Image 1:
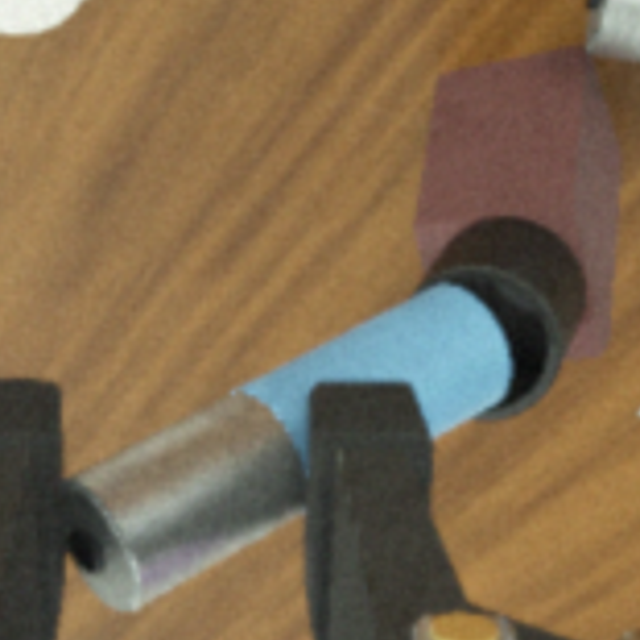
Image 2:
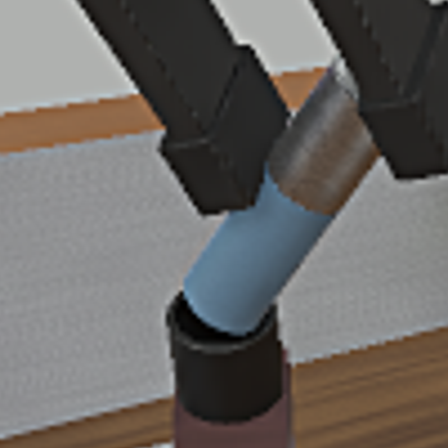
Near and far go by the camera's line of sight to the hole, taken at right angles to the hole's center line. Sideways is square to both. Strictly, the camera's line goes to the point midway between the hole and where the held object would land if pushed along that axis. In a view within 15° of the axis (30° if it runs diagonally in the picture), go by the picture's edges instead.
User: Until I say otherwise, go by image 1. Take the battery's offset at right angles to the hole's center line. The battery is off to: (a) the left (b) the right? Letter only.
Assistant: a

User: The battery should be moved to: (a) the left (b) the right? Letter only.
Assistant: b

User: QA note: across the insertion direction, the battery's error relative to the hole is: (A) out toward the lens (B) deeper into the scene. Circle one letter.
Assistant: A

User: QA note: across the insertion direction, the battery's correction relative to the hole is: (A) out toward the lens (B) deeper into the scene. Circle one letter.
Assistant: B

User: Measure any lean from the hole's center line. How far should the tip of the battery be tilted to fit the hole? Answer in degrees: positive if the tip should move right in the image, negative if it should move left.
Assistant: -25°

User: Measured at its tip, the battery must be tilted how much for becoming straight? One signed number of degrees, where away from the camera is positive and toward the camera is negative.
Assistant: +22°

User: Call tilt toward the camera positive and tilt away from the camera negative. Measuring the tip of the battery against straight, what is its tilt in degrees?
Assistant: +22°

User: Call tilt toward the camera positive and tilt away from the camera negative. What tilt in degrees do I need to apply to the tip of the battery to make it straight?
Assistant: -22°
